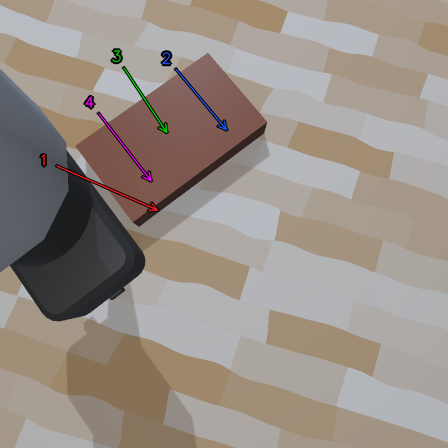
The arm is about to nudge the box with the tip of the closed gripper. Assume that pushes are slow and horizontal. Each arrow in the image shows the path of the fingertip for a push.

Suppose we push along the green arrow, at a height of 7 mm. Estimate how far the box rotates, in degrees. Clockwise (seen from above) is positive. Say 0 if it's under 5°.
0
